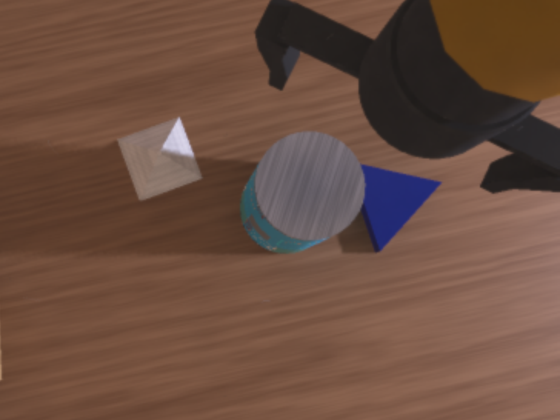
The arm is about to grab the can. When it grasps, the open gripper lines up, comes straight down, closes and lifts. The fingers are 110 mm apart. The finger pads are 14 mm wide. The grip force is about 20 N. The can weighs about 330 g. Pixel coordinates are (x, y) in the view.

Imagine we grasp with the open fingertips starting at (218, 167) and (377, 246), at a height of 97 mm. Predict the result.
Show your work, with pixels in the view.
Way in: clear.
The fingers overlap it by 25 mm from their tips.
Width at the pads: 64 mm
Once gripped, the pads press on it about 5° from head-on.
Weight: about 330 g
Center of mass: (296, 198), 11 mm horizontally from the middle of where it's gripped
The pads can hold that.
Answer: It's held firmly, and lifts cleanly.
